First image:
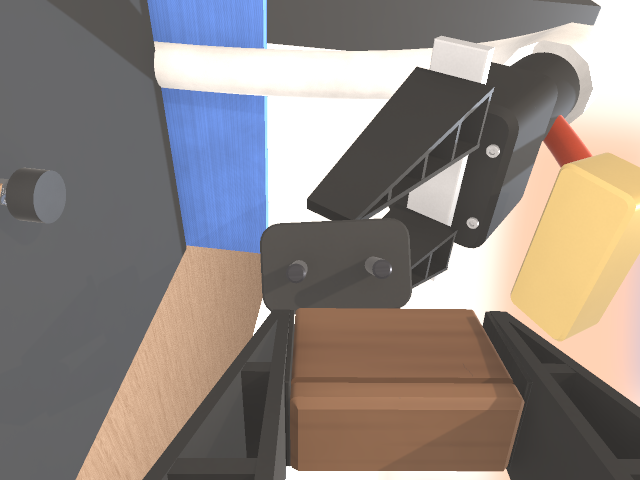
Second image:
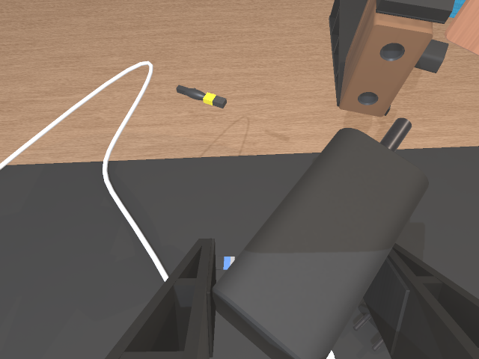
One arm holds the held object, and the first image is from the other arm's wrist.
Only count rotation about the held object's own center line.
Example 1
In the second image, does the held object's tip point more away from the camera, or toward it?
Away

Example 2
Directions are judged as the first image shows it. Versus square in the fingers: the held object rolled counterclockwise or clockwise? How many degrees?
4° counterclockwise

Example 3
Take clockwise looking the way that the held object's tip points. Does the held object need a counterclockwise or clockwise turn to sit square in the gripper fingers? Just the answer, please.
Counterclockwise

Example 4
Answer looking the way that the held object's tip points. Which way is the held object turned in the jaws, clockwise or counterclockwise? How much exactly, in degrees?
4° clockwise
